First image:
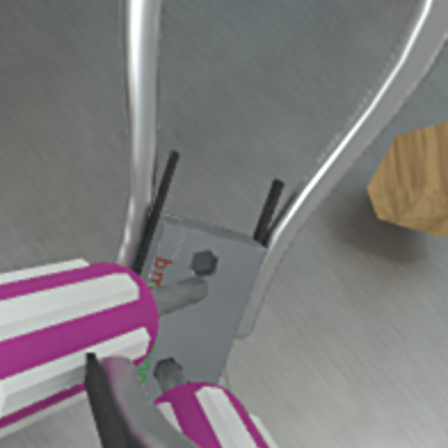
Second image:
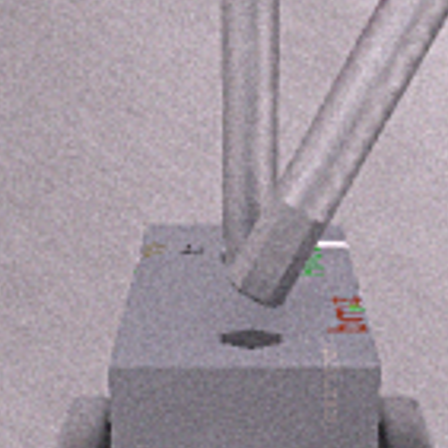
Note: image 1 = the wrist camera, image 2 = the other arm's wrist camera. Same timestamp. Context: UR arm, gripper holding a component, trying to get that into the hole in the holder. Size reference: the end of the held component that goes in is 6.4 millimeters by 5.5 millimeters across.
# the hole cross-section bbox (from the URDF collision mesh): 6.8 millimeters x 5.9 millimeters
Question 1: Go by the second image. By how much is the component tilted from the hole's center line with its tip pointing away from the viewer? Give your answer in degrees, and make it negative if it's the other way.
-4

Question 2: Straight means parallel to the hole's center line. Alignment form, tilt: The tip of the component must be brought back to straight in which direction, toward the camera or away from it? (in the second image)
The tip must be brought back 4° away from the camera.

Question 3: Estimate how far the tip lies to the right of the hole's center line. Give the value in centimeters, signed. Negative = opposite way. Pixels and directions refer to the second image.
0.0

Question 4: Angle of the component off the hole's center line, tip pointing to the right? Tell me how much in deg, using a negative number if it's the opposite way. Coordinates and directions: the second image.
-29

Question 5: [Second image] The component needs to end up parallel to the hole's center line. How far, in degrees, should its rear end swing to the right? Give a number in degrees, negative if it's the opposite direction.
-29

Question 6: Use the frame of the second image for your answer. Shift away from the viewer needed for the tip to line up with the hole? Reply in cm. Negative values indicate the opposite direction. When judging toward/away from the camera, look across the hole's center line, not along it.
-0.6

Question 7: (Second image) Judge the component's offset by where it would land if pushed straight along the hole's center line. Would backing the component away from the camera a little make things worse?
Yes
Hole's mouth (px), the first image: [204, 264]
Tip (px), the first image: [197, 289]
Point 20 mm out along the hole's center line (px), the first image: [219, 280]
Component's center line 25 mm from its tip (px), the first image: [157, 301]
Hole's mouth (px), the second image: [250, 336]
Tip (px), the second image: [252, 294]
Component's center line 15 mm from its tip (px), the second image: [326, 162]
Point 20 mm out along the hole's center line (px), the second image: [251, 128]
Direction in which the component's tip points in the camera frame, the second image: [-0.48, 0.83, 0.29]
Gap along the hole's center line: 0.2 cm
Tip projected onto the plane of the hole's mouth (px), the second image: [252, 317]
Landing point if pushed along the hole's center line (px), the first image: [195, 287]
